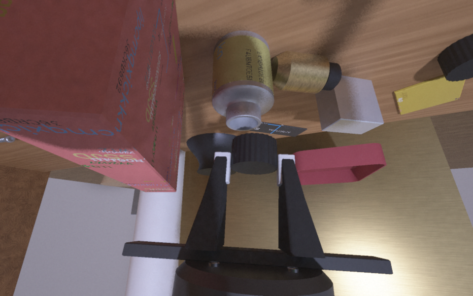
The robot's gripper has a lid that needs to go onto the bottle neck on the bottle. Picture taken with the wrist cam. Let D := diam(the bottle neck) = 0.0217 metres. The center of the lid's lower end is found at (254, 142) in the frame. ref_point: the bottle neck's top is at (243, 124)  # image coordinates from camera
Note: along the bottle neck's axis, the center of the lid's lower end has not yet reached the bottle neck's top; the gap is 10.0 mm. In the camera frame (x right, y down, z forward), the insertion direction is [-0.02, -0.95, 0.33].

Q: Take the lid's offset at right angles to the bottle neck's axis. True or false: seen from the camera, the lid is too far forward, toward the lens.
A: False

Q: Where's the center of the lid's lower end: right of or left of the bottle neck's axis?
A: right

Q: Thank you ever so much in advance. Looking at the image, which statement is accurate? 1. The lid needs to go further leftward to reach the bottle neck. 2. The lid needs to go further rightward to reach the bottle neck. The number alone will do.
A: 1
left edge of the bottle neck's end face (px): (226, 124)
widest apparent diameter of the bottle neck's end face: 34 px
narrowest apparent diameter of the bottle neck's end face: 15 px
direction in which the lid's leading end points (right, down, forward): [0.05, -0.92, 0.38]
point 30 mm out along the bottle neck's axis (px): (245, 172)
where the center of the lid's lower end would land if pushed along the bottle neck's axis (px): (253, 128)
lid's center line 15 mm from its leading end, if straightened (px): (255, 166)
